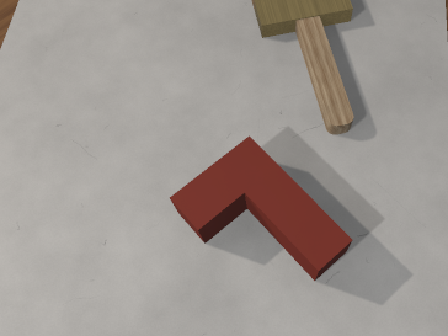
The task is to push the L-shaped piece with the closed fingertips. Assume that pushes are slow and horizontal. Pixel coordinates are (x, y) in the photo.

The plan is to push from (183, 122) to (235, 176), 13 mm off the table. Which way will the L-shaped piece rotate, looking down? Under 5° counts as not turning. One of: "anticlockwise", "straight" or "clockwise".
straight
